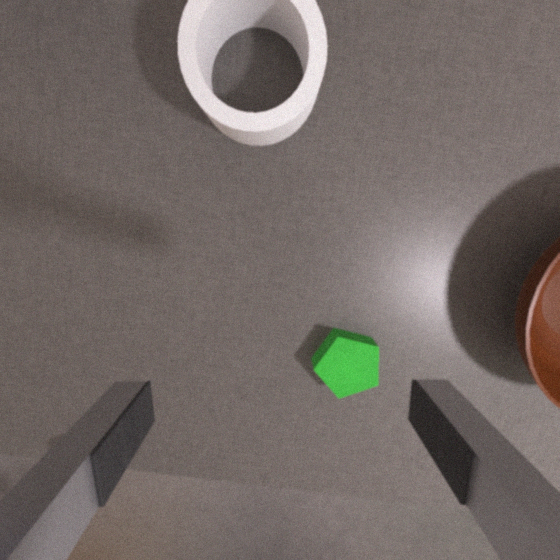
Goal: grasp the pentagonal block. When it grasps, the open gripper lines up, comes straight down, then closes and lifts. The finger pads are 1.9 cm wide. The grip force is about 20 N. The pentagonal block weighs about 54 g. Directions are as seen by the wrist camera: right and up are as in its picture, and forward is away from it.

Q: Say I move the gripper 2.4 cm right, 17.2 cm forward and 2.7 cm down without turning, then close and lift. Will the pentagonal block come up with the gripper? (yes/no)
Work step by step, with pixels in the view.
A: Open fingertips: (251, 358) and (358, 357)
Their height above the table: 0.6 cm
Way in: a finger hits the pentagonal block at (363, 373).
Answer: no

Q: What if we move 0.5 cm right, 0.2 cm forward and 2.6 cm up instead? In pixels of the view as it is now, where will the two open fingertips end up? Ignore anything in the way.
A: (167, 338) and (419, 336)

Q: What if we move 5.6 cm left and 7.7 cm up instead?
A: (17, 215) and (274, 213)
